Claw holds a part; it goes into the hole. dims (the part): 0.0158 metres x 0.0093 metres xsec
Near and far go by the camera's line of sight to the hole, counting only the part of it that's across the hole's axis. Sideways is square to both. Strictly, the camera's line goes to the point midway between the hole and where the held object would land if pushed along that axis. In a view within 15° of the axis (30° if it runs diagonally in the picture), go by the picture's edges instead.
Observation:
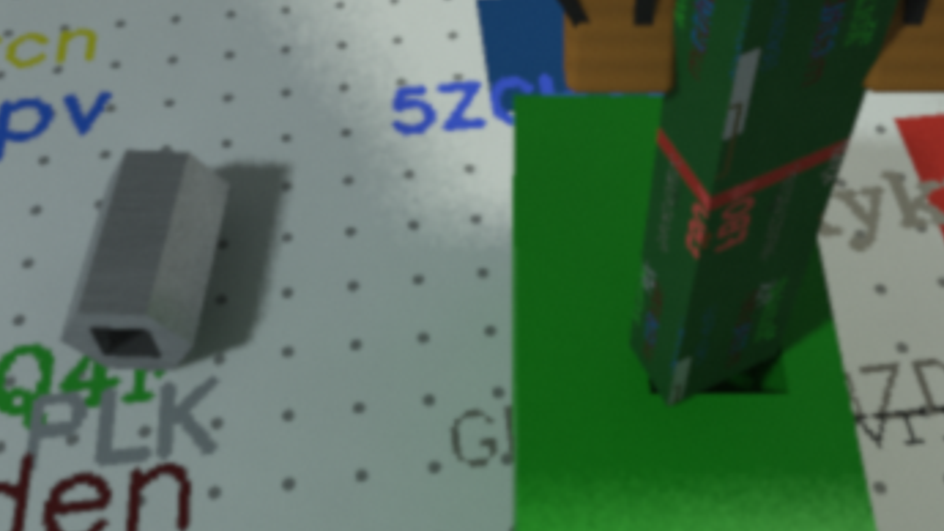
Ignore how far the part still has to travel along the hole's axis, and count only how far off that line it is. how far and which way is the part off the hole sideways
1.6 mm left
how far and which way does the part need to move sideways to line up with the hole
1.6 mm right
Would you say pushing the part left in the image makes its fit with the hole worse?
Yes
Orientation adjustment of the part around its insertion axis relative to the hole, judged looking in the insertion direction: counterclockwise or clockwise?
clockwise
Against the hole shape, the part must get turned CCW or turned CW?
CW
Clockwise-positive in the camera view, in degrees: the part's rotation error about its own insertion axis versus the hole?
-26°
